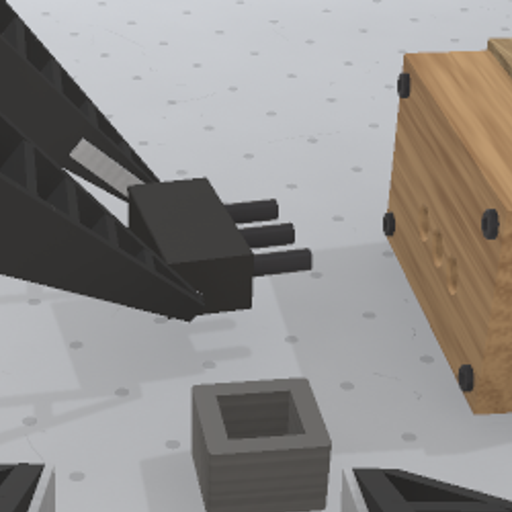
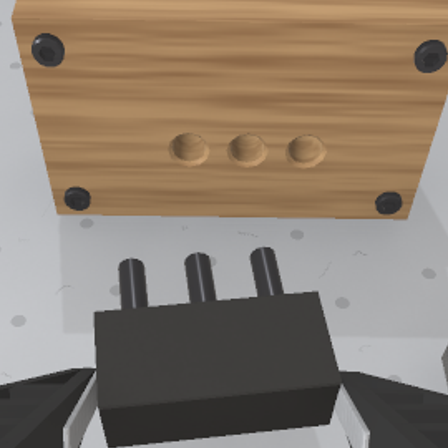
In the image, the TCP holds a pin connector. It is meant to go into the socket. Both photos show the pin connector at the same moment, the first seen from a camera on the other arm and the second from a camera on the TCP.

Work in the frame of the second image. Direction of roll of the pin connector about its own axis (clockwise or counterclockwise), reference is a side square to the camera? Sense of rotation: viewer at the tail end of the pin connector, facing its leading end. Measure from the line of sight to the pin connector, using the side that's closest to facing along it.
clockwise
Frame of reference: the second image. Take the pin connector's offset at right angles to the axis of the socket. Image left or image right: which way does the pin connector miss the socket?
Image left
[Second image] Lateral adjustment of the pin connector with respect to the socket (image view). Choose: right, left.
Right
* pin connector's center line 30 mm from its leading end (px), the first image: (159, 248)
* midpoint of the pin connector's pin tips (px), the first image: (291, 233)
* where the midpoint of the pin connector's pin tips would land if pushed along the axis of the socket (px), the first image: (426, 227)
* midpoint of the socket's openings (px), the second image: (247, 151)
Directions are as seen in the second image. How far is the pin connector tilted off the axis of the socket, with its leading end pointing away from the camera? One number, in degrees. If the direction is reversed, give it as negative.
0
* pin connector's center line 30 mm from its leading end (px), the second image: (218, 401)
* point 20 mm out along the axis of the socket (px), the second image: (249, 221)
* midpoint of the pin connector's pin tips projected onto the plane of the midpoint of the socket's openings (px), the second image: (200, 149)
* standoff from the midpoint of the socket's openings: 30.5 mm
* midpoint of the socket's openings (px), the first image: (437, 248)
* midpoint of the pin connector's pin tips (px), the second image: (197, 261)
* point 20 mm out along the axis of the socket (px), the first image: (347, 252)
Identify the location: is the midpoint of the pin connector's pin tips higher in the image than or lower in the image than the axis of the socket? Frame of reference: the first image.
higher
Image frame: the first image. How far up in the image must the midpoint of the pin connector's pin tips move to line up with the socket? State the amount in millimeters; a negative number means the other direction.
-4.7
